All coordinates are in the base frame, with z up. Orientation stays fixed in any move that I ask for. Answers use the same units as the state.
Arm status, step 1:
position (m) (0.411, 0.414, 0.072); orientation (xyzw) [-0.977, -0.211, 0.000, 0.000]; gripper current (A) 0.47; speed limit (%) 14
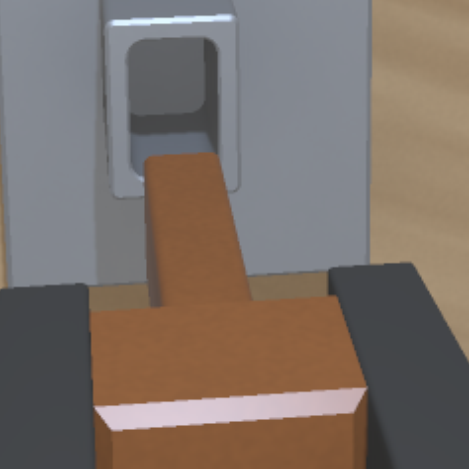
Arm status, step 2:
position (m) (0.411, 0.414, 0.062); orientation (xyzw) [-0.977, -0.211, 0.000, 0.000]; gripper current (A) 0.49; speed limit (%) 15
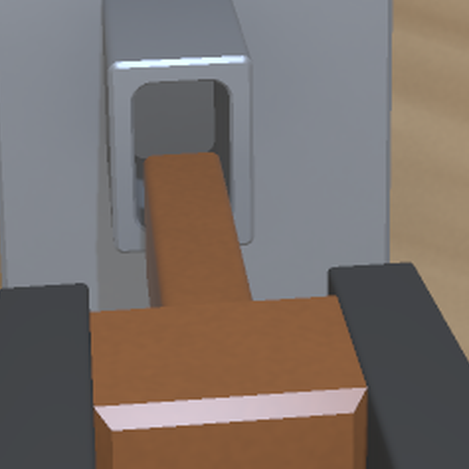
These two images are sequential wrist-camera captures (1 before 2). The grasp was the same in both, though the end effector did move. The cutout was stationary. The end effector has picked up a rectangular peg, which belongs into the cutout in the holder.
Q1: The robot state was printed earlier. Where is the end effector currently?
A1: (0.411, 0.414, 0.062)
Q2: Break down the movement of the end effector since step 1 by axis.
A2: (0.000, 0.000, -0.010)
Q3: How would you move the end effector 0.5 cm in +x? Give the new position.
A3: (0.416, 0.414, 0.062)
